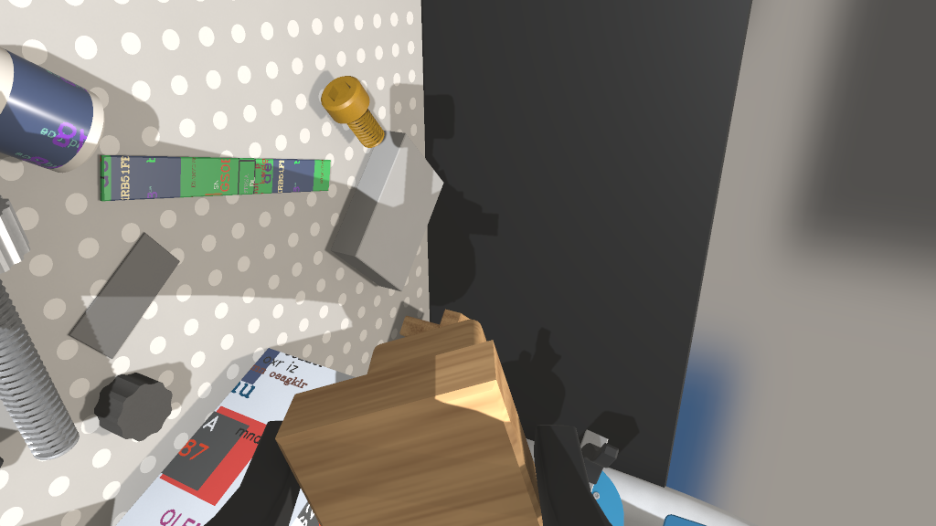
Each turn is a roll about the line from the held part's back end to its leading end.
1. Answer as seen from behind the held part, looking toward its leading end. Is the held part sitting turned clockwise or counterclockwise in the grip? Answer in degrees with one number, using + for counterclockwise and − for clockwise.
19
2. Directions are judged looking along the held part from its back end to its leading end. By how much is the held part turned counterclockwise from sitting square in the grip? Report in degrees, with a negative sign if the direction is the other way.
19
